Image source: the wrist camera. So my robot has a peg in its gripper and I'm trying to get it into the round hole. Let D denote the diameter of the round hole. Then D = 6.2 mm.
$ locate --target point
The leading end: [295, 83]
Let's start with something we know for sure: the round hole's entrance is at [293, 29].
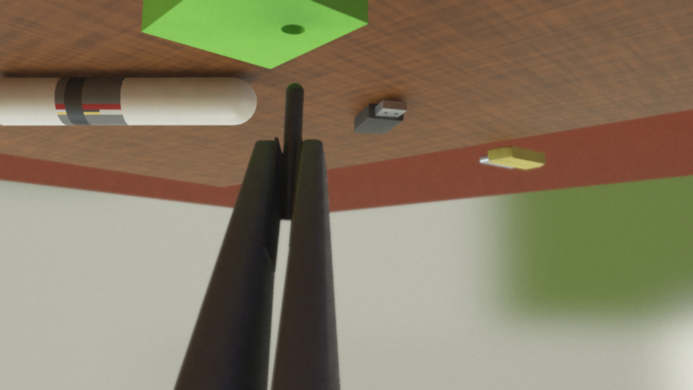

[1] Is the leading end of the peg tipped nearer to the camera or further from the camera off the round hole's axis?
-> nearer
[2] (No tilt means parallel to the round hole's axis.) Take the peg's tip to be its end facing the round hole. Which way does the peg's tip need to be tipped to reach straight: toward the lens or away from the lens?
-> Away from the lens, by 2.9°.
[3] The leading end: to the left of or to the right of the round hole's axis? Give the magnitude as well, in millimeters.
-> right, 1 mm
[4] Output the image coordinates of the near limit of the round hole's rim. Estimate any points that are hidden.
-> [293, 24]
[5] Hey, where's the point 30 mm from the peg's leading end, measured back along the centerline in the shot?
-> [289, 202]
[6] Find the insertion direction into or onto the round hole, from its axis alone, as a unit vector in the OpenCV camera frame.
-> [0.00, -0.99, 0.15]
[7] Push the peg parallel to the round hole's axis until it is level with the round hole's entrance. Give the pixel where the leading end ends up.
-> [296, 30]
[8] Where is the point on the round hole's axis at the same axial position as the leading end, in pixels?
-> [292, 82]
